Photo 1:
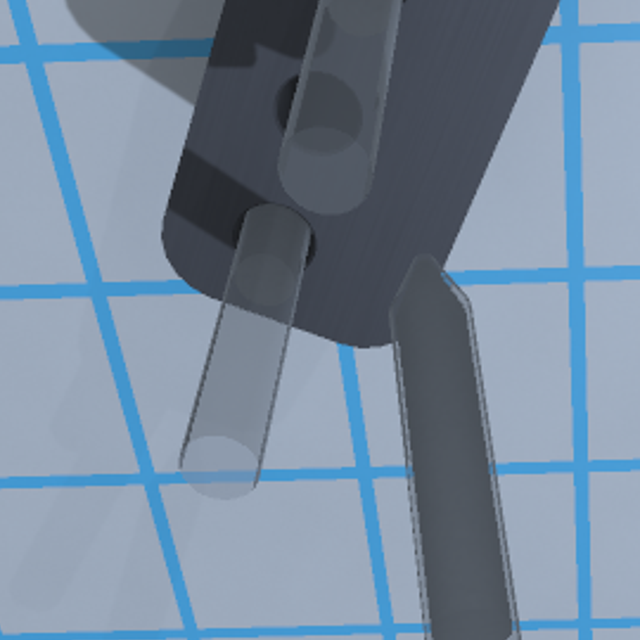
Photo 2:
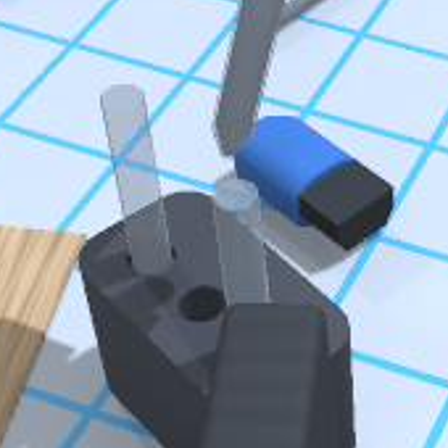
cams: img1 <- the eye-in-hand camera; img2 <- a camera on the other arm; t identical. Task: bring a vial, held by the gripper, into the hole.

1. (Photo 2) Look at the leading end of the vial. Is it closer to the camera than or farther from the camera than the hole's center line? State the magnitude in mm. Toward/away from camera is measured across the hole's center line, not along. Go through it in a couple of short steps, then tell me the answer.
Photo 2: tip at [226, 156], hole at [201, 303]
Photo 1: tip at [423, 260], hole at [318, 114]
Let g be the gap along the axis, d the offset away from photo 2's camera, and s the offset to the right in photo 2
s ≈ 9.1 mm
In photo 2 it looks 28.7 mm out along the axis: 0.66 g + 0.75 d - 0.02 s = 28.7
In photo 1 it looks 10.9 mm out along the axis: 0.45 g - 0.72 d + 0.53 s = 10.9
Solving: g = 31.2 mm, d = 11.1 mm
Final answer: 11.1 mm farther
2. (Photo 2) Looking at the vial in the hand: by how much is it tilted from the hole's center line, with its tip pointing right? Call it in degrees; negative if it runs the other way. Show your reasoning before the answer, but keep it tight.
Tip at [226, 156]
30 mm back along its center line: [252, 41]
If it were straight, that would be at [211, 40]
The difference has a component of 40.6 px right
At about 5.37 px/mm, that's 40.6 / 5.37 = 7.6 mm
Its back end leans asin(7.6 / 30) = 15° that way, so its tip points left
Final answer: -15
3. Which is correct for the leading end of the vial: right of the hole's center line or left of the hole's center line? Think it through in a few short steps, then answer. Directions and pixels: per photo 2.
Tip at [226, 156], hole at [201, 303]
Gap along the axis ≈ 31.1 mm
Pushed straight in, it lands at [239, 260]
Its miss has a component of 43.2 px right
Scale that way ≈ 4.76 px/mm
Offset = 43.2 / 4.76 = 9.1 mm
Final answer: right
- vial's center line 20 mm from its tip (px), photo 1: [442, 405]
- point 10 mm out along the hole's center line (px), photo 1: [308, 154]
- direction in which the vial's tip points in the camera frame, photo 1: [-0.13, -0.84, 0.53]
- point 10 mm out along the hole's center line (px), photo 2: [196, 271]
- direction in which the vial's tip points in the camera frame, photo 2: [-0.30, 0.71, 0.63]
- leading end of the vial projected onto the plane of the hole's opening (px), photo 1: [438, 122]
